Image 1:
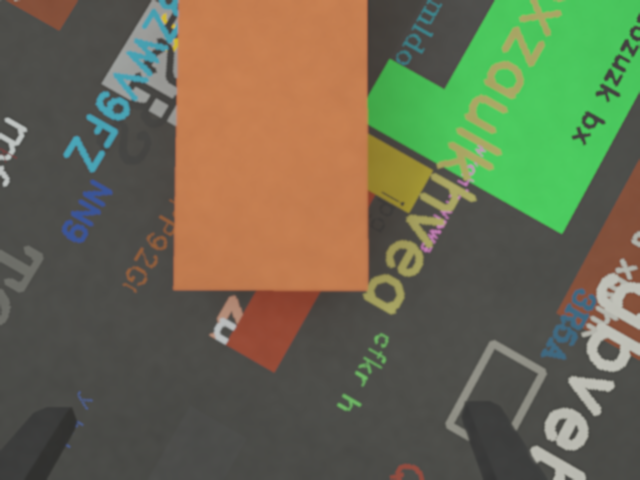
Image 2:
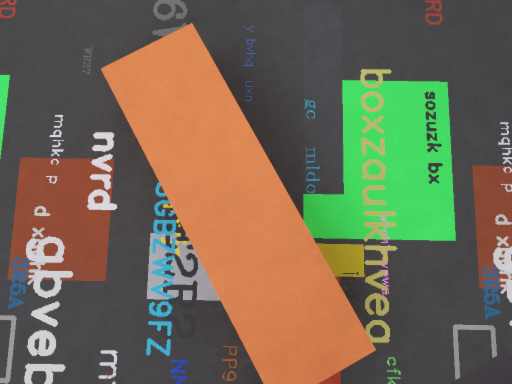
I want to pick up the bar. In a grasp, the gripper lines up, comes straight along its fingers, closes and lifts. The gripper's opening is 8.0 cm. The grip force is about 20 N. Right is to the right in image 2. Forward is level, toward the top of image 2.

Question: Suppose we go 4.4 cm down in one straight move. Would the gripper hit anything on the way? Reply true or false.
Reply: true
